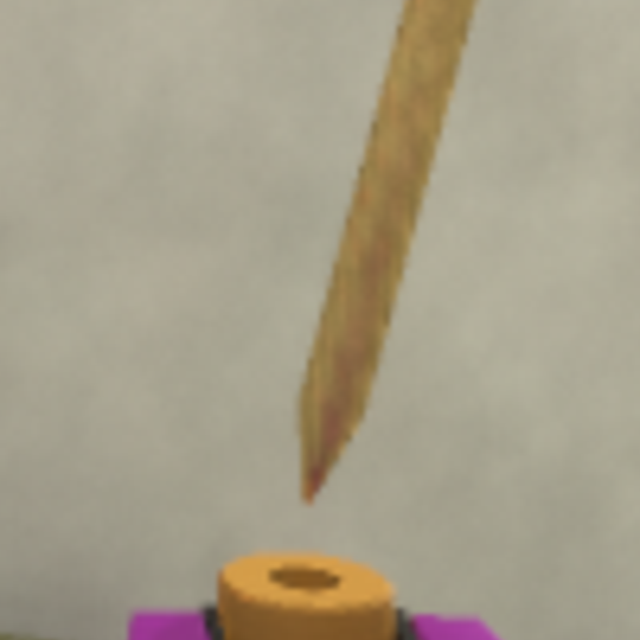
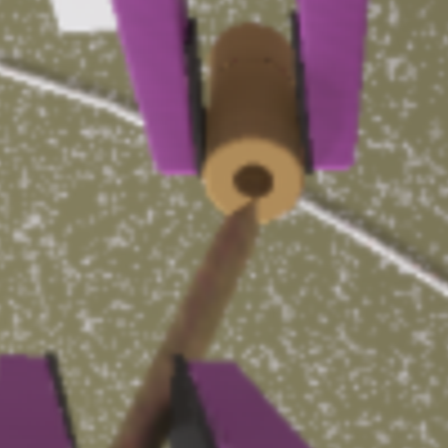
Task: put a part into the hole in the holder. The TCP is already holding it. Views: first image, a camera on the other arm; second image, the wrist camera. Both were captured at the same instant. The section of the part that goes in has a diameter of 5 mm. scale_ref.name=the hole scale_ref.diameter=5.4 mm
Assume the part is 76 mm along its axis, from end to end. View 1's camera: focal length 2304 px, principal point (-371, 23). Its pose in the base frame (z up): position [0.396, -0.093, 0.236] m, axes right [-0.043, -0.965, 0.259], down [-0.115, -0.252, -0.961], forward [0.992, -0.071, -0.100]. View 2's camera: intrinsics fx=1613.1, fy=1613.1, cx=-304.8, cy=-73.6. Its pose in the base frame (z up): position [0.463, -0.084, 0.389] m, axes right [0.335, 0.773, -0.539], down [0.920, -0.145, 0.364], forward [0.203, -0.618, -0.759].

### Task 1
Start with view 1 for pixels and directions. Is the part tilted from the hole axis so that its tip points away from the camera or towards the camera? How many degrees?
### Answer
5 deg towards

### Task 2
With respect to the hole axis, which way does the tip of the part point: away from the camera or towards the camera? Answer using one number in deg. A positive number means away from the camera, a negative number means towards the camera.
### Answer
-5

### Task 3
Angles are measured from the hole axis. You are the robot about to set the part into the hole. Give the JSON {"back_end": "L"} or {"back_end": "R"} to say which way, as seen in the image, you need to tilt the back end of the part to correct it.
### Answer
{"back_end": "L"}

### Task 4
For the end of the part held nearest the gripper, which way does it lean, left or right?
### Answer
right

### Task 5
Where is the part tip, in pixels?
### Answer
(305, 502)

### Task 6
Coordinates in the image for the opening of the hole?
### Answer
(304, 578)

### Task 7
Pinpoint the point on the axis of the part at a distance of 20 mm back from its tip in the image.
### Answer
(372, 253)

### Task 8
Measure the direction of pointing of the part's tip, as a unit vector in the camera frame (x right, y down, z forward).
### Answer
[-0.23, 0.97, 0.08]

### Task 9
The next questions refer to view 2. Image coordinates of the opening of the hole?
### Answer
(253, 181)

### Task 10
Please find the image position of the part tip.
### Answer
(254, 201)

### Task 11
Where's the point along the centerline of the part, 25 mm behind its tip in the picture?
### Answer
(204, 305)

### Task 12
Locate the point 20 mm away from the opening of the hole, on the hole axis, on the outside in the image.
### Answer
(255, 254)

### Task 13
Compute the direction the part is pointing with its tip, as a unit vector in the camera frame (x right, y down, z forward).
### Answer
[0.51, -0.38, 0.77]

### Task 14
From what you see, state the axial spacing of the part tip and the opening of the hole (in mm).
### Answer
6.1

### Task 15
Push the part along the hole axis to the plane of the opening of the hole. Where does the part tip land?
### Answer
(253, 180)

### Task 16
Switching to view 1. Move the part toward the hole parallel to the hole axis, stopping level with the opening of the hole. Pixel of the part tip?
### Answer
(304, 579)

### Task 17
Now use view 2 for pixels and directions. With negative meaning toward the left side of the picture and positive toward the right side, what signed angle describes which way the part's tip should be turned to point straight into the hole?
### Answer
-14°

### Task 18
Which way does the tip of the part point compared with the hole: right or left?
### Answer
Right
